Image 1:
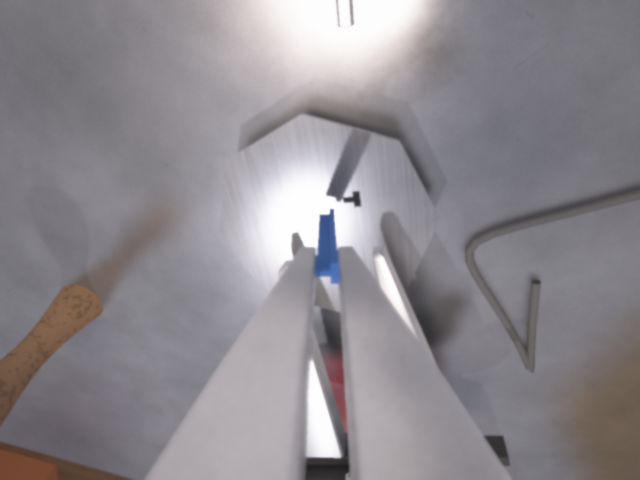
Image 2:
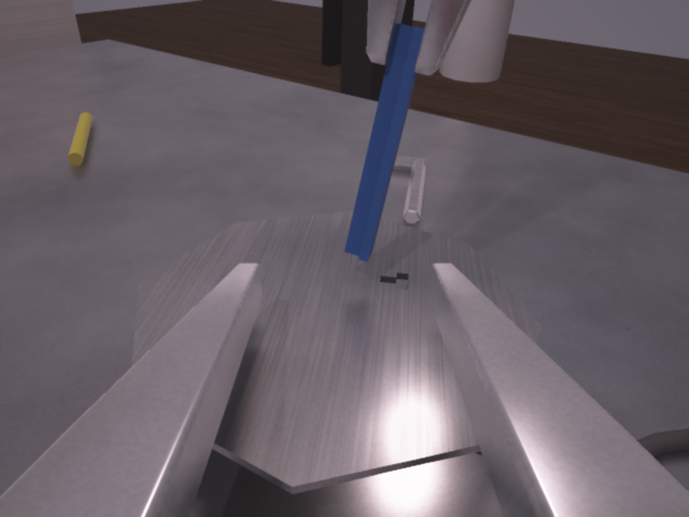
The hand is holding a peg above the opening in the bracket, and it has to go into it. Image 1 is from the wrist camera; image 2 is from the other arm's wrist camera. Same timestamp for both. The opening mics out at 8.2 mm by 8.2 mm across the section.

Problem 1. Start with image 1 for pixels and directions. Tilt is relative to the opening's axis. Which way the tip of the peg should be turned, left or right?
It should be turned to the right.

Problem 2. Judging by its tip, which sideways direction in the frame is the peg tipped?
Left

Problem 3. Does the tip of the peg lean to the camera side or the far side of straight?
It leans to the far side, by 13°.

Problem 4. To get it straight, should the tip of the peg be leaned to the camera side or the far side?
Lean it 13° to the camera side.

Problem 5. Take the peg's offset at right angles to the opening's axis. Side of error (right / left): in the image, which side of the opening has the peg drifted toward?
Left

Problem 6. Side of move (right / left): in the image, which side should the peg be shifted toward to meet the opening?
Right

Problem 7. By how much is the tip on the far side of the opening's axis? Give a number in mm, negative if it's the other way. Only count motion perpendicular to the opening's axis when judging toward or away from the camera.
5.7

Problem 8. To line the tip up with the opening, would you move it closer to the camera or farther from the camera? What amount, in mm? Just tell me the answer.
5.7 mm closer

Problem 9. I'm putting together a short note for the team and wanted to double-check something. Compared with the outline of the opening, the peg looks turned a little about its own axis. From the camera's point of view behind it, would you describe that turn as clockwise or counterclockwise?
Clockwise

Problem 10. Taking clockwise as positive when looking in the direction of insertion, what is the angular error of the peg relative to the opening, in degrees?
9°
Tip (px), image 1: (326,215)
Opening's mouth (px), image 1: (351,199)
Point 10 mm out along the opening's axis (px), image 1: (350,209)
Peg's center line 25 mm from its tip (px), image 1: (326,234)
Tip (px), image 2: (357,254)
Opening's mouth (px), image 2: (394,280)
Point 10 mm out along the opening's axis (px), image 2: (397,251)
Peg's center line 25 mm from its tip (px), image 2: (377,168)
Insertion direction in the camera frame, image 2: [-0.04, 0.84, 0.54]
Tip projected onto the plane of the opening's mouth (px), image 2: (355,281)
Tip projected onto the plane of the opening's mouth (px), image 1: (329,206)
